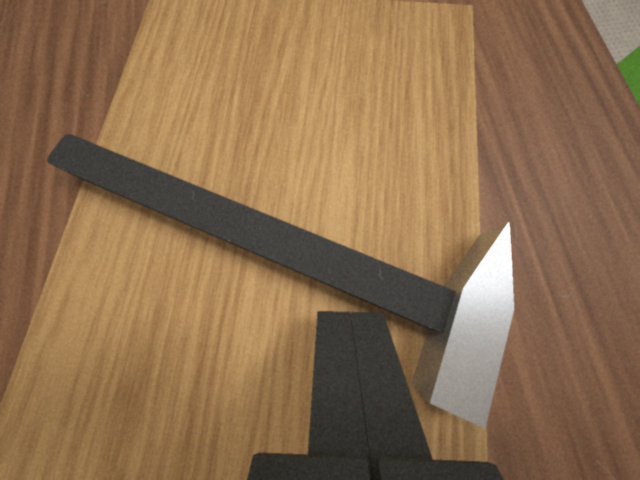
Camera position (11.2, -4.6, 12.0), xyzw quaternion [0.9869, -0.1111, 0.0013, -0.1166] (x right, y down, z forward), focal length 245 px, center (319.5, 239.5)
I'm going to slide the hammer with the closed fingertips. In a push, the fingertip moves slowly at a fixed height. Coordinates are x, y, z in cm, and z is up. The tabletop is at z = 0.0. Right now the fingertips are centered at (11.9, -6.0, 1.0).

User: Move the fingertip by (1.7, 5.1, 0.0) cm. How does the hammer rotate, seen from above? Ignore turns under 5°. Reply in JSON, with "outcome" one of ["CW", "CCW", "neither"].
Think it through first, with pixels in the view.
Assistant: The push goes from (348, 327) to (357, 207).
In the view, it goes mostly up.
The center of mass is at (428, 310).
The push's line passes left of the center of mass.
Pushing up, left of the center of mass, turns it clockwise.
Answer: {"outcome": "CW"}

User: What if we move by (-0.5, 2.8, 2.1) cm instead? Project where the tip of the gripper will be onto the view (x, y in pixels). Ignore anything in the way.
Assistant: (321, 257)

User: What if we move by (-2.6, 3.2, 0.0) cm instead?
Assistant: (274, 267)
